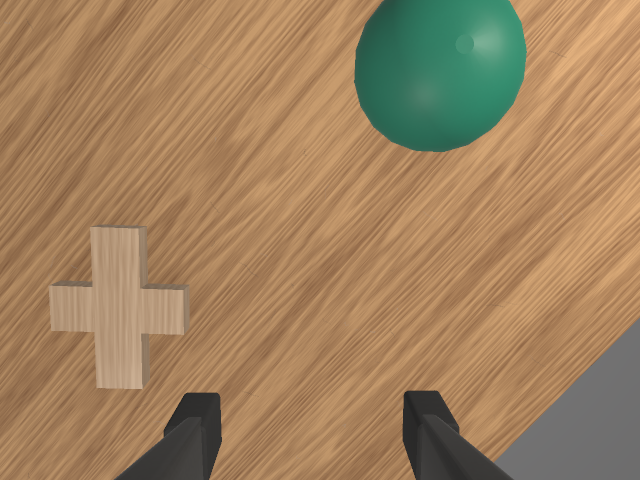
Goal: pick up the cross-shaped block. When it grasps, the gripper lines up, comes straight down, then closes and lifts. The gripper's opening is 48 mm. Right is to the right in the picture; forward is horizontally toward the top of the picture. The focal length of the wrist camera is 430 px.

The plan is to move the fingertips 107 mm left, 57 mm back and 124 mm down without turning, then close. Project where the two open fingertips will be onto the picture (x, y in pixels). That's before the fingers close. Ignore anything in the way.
(80, 390) and (165, 389)

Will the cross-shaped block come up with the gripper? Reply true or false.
true

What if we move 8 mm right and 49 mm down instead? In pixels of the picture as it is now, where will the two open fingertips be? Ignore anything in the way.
(269, 345) and (396, 344)

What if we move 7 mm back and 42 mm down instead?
(246, 371) and (377, 370)
